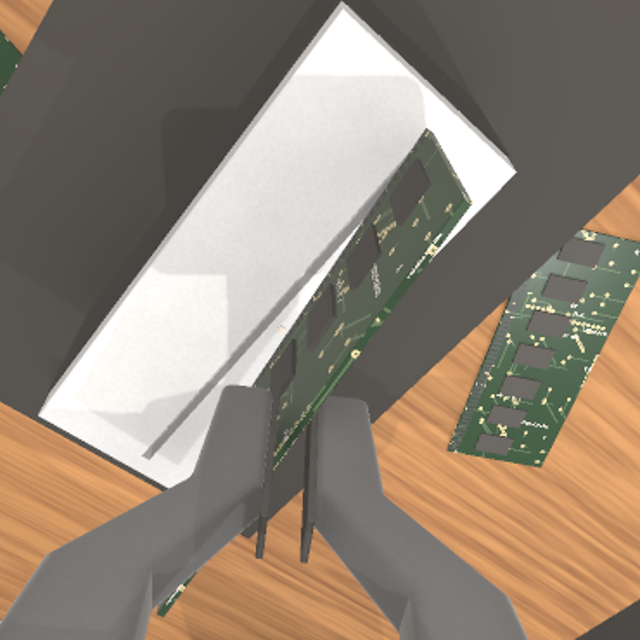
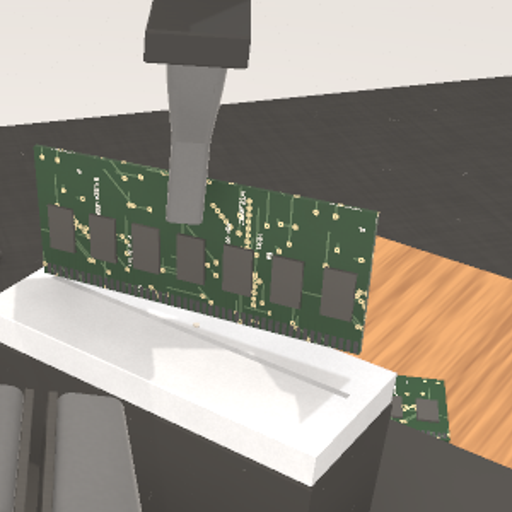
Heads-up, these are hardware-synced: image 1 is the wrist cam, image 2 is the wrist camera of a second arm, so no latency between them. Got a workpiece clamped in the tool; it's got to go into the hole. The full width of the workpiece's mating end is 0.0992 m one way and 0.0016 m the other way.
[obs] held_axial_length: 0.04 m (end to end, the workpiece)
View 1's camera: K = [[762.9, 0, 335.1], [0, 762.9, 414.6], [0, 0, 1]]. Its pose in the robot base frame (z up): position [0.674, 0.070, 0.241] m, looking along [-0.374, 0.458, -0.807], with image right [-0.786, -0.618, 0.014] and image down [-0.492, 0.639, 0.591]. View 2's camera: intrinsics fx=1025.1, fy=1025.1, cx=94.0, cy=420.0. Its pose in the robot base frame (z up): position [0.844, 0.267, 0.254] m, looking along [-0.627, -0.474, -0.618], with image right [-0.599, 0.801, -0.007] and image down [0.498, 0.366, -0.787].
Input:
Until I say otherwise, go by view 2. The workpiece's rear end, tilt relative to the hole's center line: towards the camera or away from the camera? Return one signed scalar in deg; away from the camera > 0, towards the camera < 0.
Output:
1
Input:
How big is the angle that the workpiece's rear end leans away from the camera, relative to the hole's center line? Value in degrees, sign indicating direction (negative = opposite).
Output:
1
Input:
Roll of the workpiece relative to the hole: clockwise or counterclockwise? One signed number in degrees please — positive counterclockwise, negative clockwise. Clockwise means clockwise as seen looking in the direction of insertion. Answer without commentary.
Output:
7
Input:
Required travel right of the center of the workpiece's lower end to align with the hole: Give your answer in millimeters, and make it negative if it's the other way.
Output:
-0.4
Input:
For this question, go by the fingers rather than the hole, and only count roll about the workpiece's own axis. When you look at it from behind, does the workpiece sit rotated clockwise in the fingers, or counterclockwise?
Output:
clockwise
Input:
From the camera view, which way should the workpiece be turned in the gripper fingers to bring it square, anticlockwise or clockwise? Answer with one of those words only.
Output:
anticlockwise
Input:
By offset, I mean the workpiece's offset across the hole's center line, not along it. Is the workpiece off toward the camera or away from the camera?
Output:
away from the camera
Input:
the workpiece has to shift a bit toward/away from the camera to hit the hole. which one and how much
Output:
toward, 5.3 mm
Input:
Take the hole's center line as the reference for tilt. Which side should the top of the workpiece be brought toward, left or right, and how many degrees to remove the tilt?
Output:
Right, 3°
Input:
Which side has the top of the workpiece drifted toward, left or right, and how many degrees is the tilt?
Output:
Left, 3°
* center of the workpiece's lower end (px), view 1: x=291, y=333
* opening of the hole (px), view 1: x=267, y=320
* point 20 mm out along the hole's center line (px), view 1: x=261, y=370
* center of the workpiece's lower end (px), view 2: x=191, y=310
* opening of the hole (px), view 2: x=188, y=331
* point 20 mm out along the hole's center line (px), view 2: x=192, y=269
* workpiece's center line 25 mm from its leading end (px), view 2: x=192, y=229
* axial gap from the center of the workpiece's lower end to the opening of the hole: 3.8 mm
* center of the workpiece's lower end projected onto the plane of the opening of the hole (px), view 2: x=190, y=321
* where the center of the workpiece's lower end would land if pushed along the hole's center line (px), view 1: x=291, y=324
